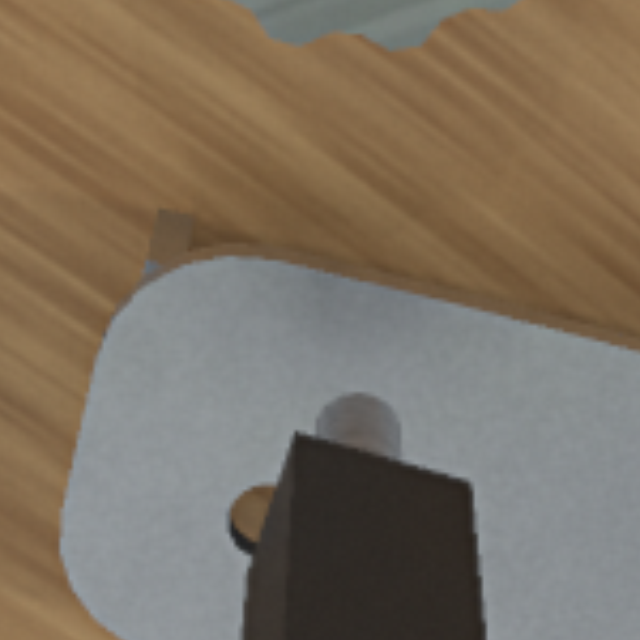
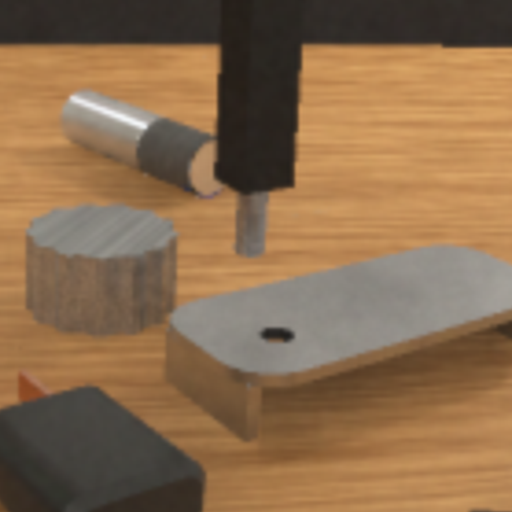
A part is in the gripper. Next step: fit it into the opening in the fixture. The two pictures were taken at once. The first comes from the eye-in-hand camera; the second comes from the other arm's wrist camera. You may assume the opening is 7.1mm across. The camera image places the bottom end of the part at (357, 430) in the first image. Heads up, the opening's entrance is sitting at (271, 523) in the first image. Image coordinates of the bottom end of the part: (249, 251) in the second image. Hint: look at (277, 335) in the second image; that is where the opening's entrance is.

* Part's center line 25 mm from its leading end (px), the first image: (357, 606)
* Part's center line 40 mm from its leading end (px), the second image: (260, 59)
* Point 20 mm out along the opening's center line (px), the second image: (284, 240)
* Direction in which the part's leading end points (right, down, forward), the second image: [-0.01, 0.94, 0.33]
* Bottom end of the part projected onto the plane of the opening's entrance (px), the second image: (246, 304)
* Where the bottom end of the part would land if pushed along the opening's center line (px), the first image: (357, 363)

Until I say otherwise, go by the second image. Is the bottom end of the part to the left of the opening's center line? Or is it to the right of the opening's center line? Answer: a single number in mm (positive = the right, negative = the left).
-6.8

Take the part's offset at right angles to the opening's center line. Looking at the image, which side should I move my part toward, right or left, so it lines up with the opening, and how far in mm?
Right, 6.8 mm

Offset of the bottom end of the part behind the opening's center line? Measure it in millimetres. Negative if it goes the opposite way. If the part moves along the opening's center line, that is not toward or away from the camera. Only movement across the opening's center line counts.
13.8

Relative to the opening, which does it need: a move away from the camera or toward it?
toward

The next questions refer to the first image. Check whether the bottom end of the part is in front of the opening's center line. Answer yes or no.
Yes
